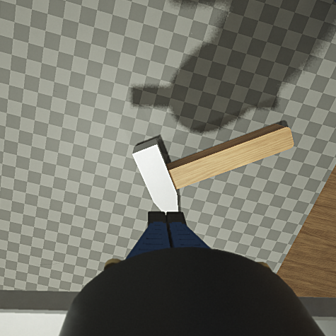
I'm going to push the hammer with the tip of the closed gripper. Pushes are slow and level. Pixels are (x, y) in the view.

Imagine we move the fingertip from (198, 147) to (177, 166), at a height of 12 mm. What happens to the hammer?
It slides, and turns clockwise by about 15° (seen from above).
